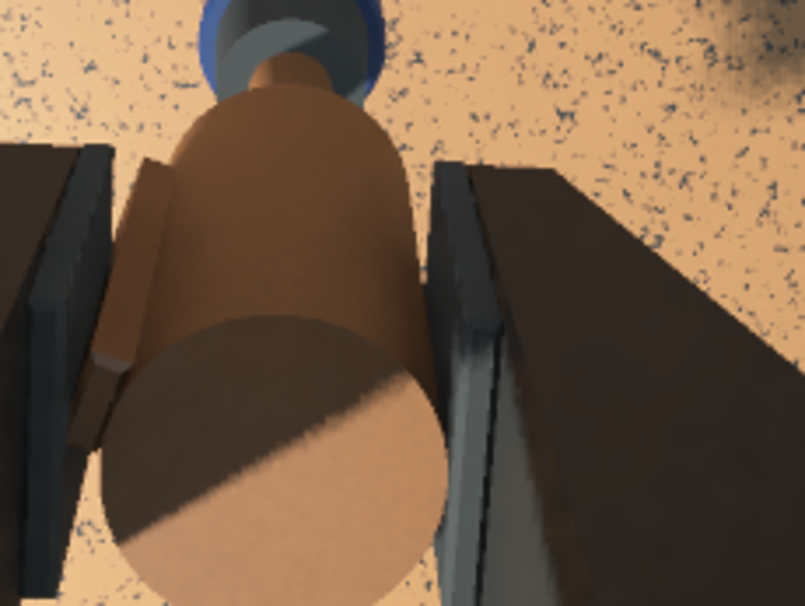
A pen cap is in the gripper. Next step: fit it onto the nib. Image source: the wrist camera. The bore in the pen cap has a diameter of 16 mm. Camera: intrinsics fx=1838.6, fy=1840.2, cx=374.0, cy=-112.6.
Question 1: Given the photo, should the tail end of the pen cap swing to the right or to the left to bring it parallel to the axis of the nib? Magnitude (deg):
0°
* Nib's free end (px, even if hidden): (289, 128)
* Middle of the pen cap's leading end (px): (286, 202)
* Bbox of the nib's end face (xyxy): [262, 102, 315, 153]
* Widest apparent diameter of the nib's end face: 53 px
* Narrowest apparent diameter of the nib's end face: 50 px
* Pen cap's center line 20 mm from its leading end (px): (281, 310)
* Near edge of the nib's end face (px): (290, 102)
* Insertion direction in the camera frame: [-0.03, -0.20, 0.98]
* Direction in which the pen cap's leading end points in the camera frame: [-0.03, -0.20, 0.98]
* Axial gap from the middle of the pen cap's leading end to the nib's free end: 17.7 mm
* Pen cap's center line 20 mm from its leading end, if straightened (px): (282, 310)
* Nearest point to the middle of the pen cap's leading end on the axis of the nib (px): (286, 202)
